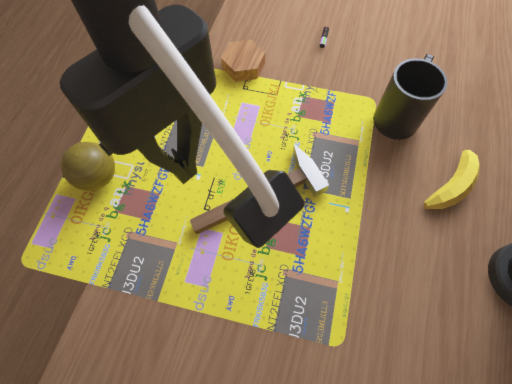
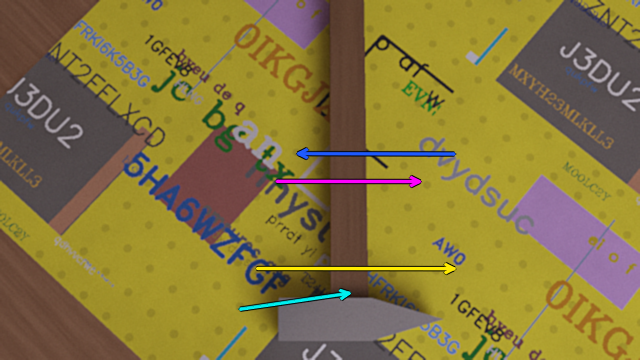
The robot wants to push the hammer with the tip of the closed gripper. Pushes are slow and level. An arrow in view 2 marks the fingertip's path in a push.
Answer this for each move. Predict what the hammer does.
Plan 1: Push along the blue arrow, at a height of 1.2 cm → It slides, and turns counterclockwise by about 30° (seen from above).
